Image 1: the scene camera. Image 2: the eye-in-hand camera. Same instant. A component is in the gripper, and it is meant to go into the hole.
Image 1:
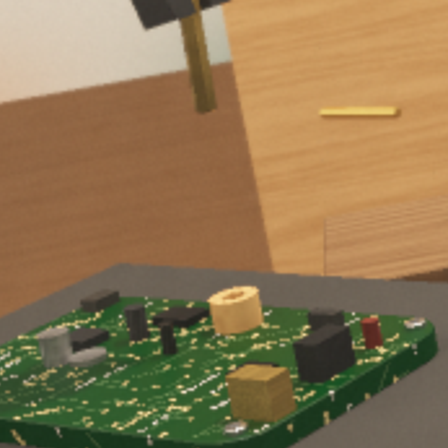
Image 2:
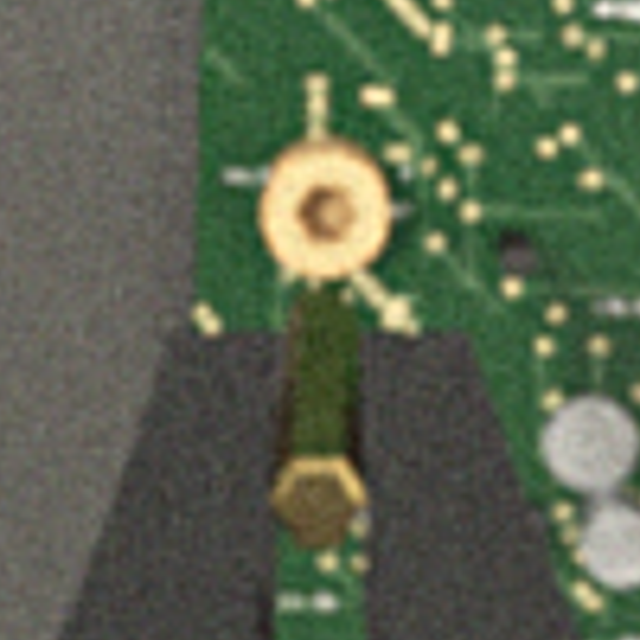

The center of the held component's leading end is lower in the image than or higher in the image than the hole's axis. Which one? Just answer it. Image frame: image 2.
higher
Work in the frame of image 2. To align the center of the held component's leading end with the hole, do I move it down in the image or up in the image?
down
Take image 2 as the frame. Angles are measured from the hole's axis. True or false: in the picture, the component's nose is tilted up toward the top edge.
False
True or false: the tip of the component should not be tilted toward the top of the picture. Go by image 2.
False
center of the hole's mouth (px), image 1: (233, 295)
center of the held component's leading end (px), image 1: (206, 110)
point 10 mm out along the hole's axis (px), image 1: (224, 250)
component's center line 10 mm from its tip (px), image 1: (198, 63)
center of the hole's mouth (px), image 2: (325, 214)
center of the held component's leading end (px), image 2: (323, 314)
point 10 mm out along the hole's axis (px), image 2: (325, 244)
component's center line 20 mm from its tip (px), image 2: (321, 400)
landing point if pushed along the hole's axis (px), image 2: (325, 178)
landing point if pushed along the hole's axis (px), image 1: (243, 296)
